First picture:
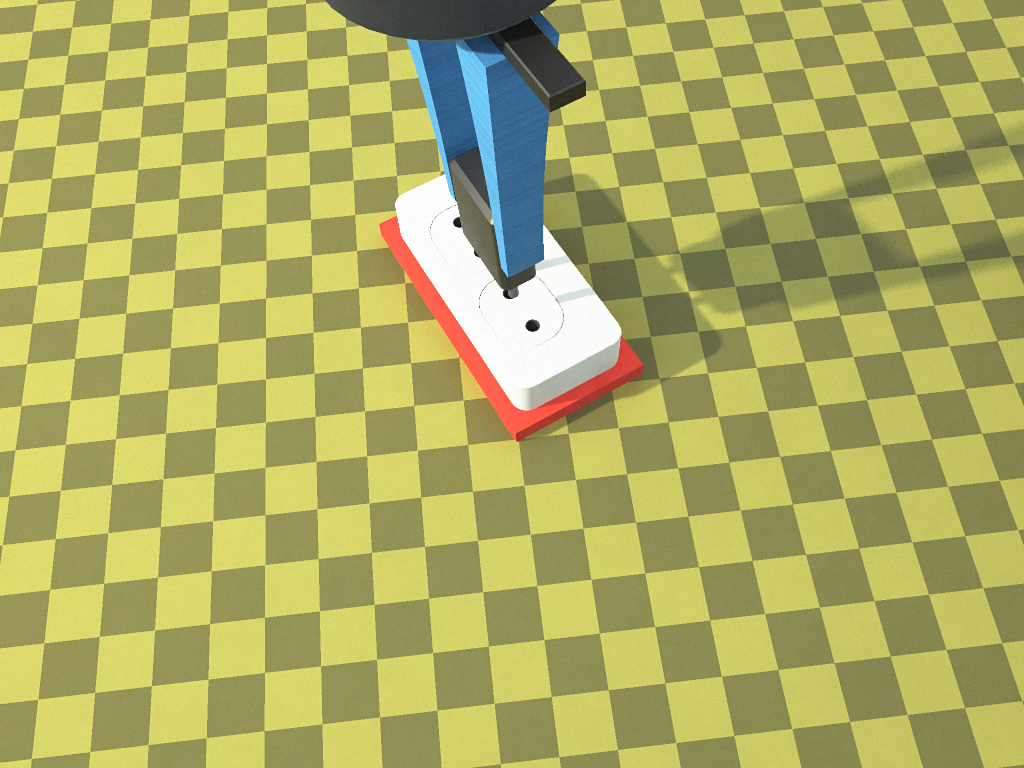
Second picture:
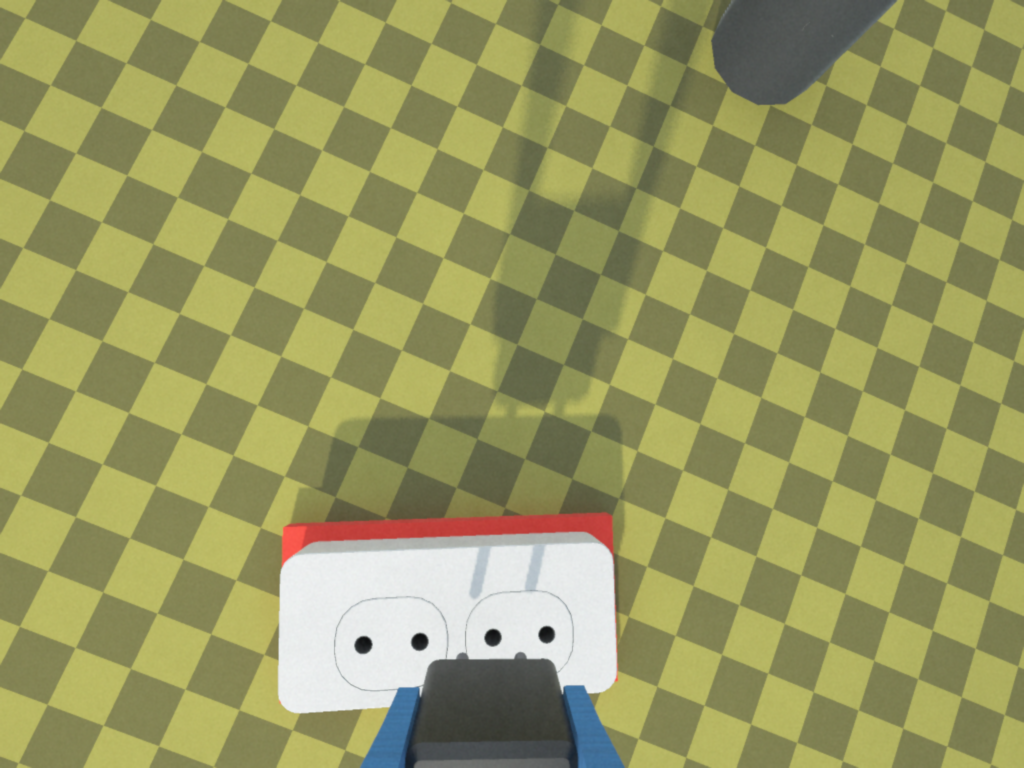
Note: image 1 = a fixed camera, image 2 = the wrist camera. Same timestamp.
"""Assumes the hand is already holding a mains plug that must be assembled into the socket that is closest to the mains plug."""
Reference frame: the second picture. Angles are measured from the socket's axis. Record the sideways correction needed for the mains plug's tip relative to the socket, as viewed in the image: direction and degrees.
Left, 3°

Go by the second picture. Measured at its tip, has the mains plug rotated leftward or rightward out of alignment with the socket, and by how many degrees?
Rightward, 3°

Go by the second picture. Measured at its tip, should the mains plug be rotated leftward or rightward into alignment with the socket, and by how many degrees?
Leftward, 3°

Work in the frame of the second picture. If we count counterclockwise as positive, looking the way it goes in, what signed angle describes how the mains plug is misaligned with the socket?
-2°

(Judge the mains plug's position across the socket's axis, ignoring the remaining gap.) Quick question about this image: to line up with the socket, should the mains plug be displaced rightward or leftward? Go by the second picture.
It should be displaced rightward.

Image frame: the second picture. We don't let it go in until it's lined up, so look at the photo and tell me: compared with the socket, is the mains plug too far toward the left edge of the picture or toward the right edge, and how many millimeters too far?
Toward the left edge, 10.9 mm

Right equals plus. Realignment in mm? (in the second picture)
10.9 mm

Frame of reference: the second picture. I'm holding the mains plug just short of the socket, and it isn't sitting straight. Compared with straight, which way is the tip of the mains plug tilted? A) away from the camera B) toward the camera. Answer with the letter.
B

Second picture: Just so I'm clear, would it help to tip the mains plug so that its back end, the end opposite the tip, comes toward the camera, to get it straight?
Yes

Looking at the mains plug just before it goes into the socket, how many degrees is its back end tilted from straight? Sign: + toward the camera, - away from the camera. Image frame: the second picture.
-2°
